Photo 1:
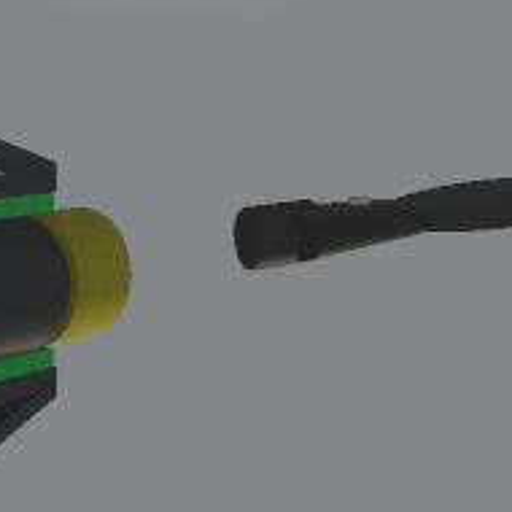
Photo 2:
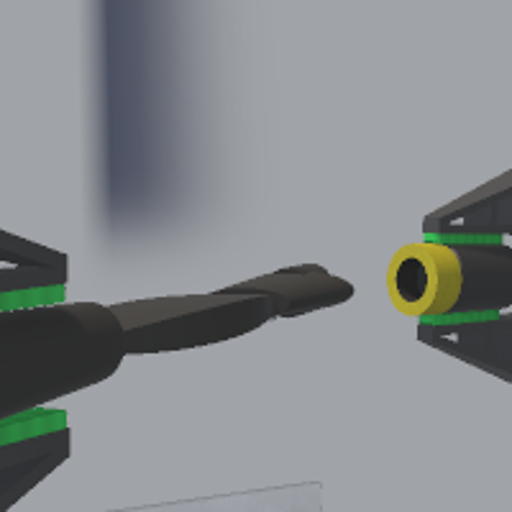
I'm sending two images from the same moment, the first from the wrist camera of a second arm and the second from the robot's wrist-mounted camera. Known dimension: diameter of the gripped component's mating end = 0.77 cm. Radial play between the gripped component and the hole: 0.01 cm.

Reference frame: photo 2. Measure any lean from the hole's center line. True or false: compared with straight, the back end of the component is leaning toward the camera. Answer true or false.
true
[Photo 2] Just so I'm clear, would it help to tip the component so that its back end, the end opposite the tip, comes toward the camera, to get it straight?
No
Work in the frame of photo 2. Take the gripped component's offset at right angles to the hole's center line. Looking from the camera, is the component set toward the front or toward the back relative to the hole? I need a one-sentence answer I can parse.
It is set toward the front.
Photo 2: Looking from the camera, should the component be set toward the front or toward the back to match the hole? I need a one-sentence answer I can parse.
It should be set toward the back.
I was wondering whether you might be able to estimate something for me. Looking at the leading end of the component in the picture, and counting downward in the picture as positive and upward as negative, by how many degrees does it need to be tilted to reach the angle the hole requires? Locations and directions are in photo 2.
+5°
